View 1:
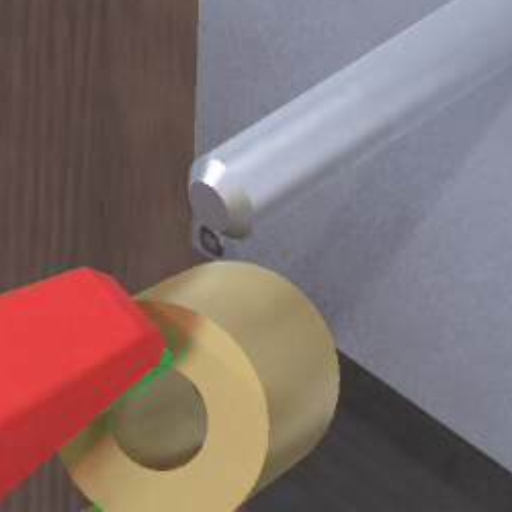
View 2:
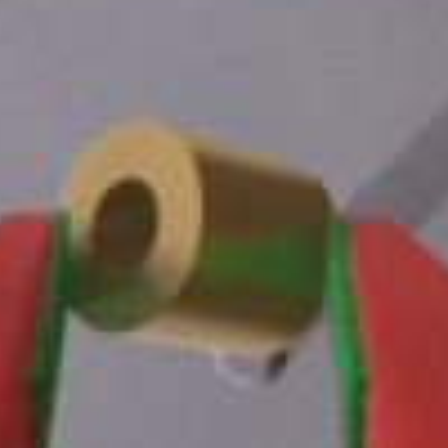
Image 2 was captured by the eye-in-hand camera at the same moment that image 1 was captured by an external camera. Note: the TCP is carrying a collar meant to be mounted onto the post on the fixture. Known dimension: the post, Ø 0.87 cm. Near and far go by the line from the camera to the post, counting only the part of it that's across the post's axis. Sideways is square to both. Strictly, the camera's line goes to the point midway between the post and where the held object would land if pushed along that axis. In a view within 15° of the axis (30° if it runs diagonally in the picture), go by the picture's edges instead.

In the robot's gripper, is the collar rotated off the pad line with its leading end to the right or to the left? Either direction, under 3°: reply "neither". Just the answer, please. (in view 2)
right
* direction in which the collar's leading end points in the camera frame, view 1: [0.39, -0.09, 0.91]
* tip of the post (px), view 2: (245, 353)
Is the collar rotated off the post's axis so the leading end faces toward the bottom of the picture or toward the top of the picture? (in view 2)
down
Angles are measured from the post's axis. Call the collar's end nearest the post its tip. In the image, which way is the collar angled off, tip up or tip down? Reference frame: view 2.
Tip down
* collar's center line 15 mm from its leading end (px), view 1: (173, 406)
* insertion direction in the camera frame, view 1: [0.73, -0.41, 0.54]
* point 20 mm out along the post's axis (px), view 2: (184, 415)
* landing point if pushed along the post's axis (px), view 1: (313, 315)
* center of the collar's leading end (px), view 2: (264, 256)
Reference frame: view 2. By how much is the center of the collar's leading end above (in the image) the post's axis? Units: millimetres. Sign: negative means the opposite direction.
13.6
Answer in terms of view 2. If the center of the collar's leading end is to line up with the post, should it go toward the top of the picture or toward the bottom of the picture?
down
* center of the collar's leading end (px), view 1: (235, 368)
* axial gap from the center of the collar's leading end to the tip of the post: 10.1 mm
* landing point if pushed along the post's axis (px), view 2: (291, 232)
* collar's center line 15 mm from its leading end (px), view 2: (154, 232)
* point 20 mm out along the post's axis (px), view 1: (50, 307)
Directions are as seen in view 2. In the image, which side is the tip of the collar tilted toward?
Right
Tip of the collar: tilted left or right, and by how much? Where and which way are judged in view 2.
Right by 28°
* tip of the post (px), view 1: (208, 206)
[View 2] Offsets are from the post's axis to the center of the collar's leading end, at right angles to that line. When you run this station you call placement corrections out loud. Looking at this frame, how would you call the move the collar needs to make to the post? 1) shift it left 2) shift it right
1
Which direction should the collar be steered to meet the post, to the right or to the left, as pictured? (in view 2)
It should be steered to the left.
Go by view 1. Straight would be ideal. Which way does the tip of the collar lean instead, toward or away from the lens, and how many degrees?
Away from the lens, 35°
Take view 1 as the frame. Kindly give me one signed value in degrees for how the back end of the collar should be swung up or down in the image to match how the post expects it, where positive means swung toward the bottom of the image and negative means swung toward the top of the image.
+2°
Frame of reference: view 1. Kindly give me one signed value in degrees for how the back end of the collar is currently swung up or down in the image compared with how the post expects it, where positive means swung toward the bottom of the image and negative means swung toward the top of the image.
-2°
